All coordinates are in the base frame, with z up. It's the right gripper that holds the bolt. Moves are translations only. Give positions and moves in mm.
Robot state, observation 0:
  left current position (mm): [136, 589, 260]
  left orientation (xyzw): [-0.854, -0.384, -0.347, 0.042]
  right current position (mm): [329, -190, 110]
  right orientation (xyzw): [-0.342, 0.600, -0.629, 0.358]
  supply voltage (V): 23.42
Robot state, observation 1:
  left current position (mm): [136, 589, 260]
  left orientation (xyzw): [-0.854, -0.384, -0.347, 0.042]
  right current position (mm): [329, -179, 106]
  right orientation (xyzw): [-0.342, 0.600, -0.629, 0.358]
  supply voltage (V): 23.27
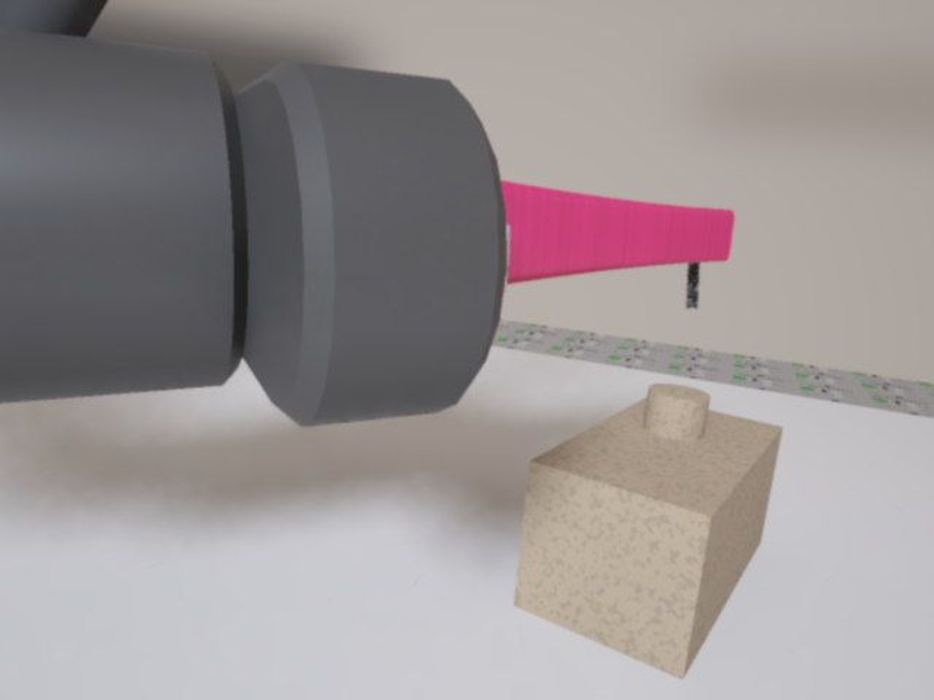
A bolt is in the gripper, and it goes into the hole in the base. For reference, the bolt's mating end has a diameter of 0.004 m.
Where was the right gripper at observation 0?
[329, -190, 110]
